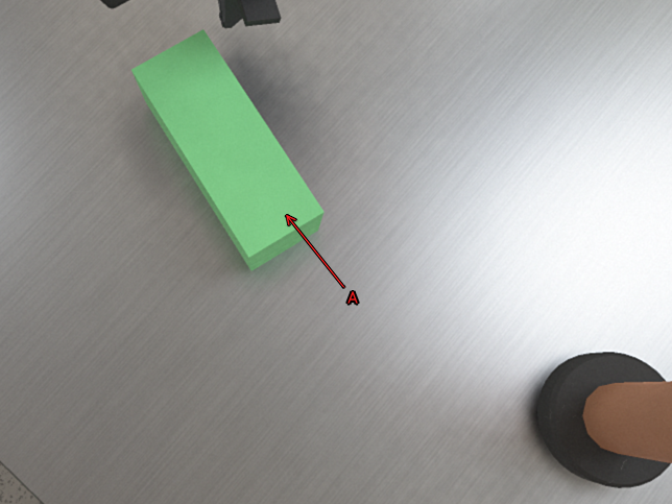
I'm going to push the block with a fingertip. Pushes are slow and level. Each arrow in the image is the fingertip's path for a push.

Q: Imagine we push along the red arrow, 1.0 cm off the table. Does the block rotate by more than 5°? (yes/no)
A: no
